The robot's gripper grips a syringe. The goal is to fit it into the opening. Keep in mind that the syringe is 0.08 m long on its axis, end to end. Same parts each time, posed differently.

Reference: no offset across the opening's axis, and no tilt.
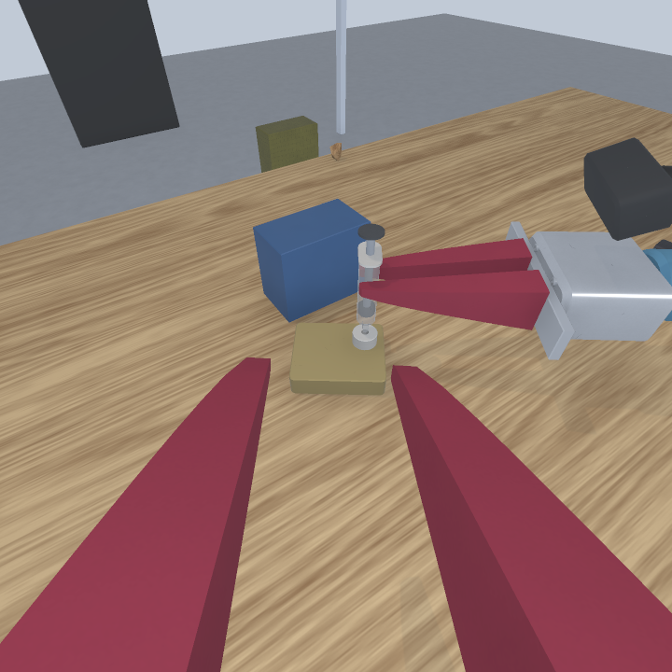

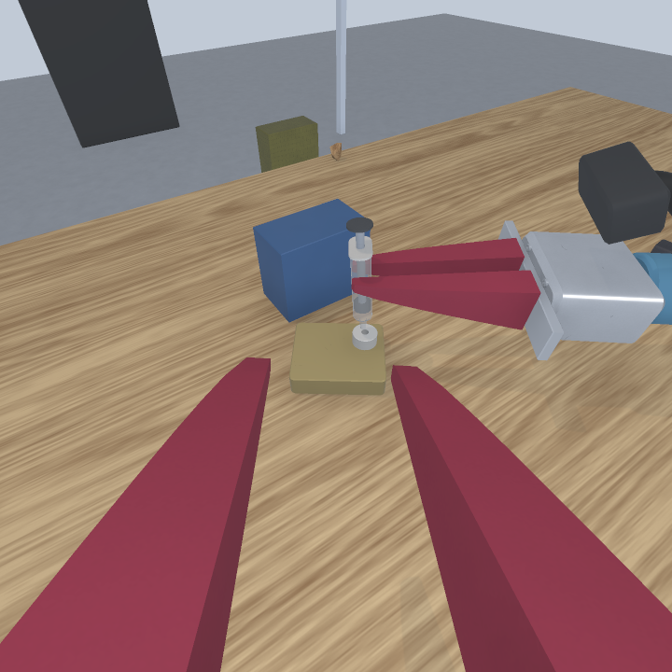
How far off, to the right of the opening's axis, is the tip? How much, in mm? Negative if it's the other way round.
-1.5
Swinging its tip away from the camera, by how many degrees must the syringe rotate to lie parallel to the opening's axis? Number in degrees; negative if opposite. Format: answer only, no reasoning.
2

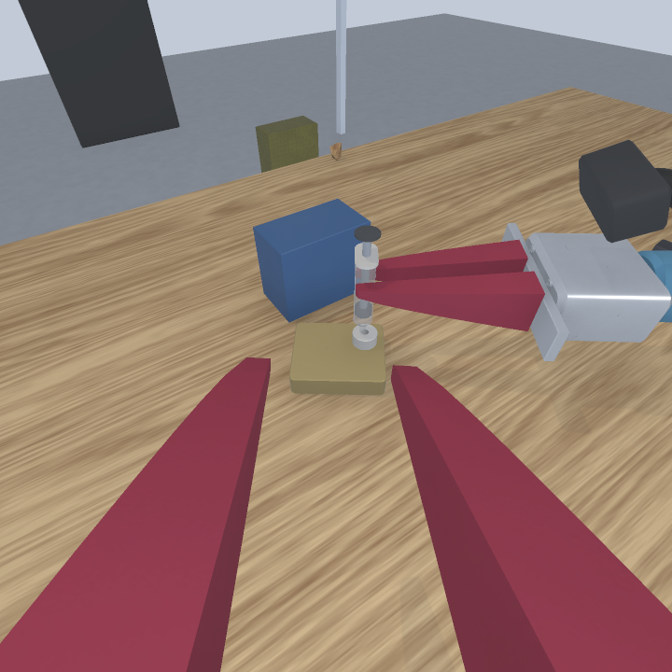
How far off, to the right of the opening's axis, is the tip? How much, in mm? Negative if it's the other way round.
-2.1
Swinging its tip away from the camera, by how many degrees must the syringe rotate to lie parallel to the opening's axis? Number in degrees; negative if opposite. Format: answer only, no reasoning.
0
